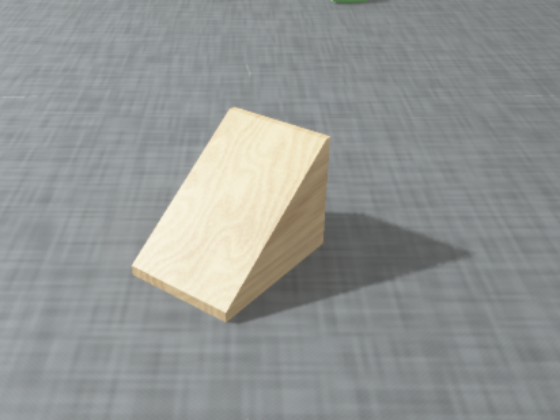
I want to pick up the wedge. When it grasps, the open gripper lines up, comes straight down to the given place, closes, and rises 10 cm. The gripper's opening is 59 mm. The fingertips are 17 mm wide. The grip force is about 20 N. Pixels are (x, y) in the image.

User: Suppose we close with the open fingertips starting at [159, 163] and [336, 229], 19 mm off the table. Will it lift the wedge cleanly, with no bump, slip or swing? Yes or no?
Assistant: Yes
